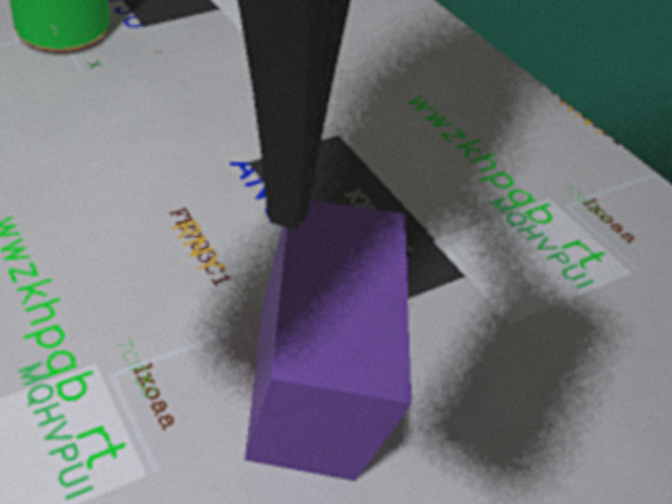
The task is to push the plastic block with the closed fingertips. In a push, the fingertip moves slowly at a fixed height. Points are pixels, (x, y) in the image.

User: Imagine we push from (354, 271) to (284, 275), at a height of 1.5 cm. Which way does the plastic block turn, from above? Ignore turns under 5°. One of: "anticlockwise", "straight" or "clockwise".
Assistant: anticlockwise

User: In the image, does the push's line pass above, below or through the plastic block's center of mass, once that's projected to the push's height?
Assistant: Above it

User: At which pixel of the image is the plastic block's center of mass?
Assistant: (322, 340)
